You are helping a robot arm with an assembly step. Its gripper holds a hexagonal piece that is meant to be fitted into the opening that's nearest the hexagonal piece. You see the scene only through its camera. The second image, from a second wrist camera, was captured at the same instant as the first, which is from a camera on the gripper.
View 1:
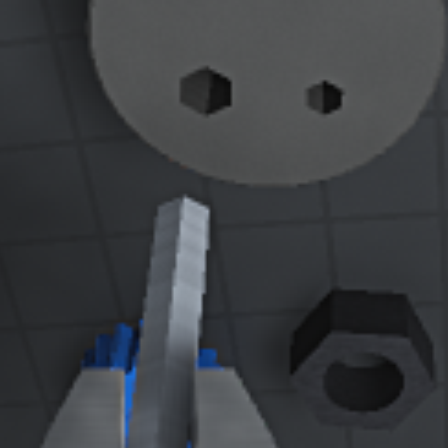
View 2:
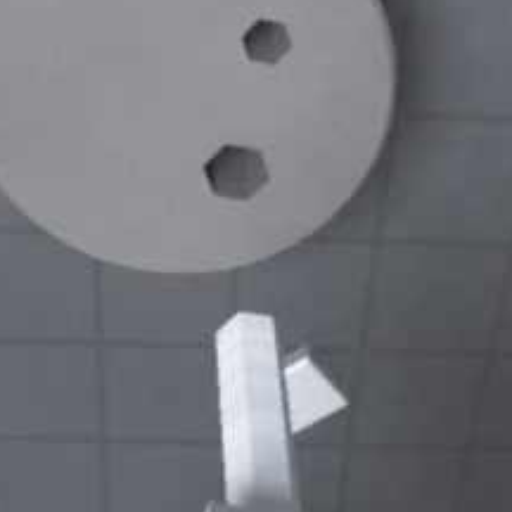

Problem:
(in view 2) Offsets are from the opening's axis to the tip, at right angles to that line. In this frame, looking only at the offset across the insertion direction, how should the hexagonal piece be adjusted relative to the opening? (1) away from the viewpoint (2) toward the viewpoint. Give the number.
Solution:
2

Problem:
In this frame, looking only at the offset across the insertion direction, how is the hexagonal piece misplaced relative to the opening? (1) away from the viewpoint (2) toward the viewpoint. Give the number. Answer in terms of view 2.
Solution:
1

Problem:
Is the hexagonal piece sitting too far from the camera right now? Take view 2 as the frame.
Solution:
Yes

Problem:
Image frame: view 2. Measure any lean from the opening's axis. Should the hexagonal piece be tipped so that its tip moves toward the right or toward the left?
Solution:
Its tip should move toward the right.

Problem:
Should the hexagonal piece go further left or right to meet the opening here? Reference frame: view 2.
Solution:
left

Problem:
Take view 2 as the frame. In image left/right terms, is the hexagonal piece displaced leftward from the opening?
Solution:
No
